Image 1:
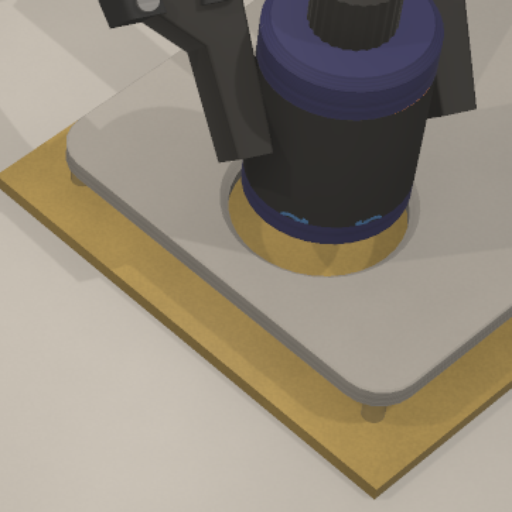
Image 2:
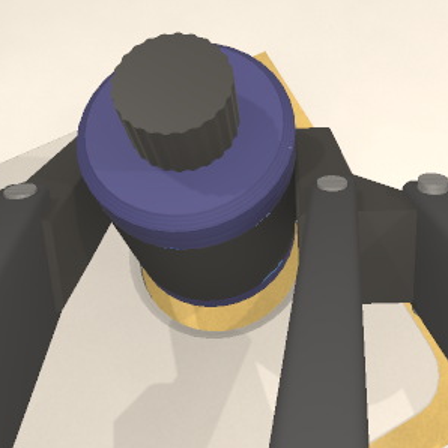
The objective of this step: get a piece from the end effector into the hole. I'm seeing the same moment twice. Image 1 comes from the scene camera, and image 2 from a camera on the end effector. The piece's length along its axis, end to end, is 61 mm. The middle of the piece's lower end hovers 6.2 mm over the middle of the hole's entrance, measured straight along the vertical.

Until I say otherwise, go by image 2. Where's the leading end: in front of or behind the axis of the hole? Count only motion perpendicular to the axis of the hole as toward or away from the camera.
Behind
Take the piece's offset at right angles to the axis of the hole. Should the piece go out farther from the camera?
No
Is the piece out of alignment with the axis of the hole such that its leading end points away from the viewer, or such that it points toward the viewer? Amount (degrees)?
0 degrees
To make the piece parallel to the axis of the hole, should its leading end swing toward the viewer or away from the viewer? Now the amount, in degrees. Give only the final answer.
0 degrees
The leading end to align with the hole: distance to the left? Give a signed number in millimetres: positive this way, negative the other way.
0
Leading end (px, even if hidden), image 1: (325,185)
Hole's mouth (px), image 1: (319,200)
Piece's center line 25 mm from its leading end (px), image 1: (338,104)
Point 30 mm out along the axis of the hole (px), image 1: (335,104)
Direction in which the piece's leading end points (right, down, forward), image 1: [0.02, 0.58, 0.81]
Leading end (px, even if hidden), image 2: (217,230)
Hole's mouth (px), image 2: (220,244)
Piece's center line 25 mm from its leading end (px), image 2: (203,184)
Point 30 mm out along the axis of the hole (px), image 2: (204,193)
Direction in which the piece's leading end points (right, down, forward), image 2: [0.01, 0.51, 0.86]
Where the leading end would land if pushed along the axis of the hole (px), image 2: (220,239)
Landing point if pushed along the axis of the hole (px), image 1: (321,205)
